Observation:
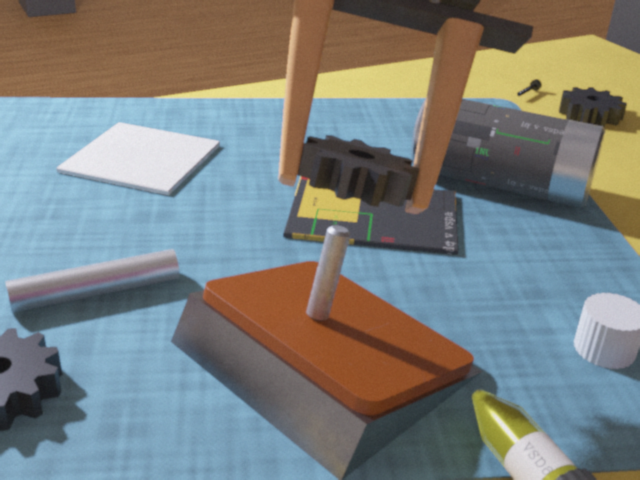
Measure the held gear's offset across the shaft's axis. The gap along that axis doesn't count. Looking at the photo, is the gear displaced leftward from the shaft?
No
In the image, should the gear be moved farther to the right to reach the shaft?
No
